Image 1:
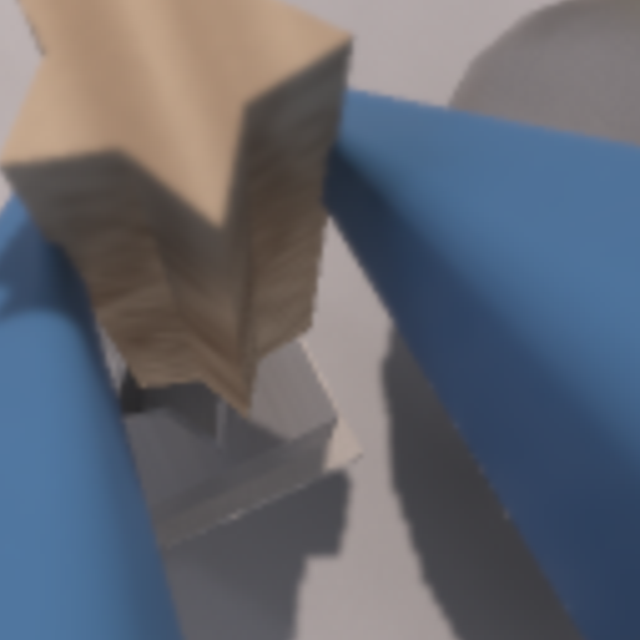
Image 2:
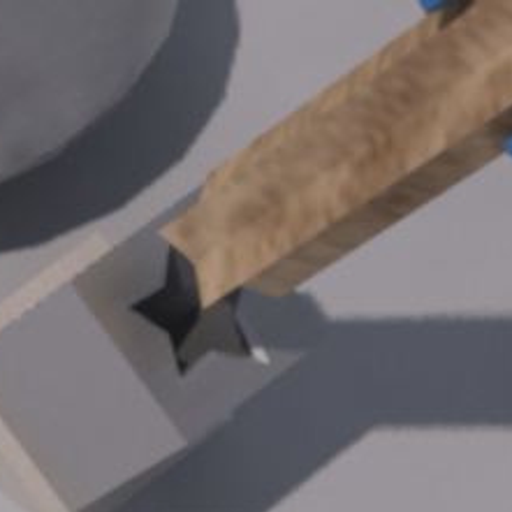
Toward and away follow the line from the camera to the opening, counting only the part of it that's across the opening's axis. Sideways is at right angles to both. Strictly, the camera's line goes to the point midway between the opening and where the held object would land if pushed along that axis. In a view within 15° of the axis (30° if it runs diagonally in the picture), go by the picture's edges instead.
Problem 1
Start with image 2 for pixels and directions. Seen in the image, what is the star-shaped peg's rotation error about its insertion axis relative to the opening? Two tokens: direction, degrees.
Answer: clockwise 6.8
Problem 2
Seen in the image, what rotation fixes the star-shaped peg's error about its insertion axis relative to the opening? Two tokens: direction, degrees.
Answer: anticlockwise 6.8
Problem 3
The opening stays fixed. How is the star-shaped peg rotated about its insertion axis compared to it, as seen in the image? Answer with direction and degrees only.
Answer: clockwise 6.8 degrees
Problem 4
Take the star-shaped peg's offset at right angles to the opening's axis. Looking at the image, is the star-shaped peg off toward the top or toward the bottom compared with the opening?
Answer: It's off toward the top of the image.
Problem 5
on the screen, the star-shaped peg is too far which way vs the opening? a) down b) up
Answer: b
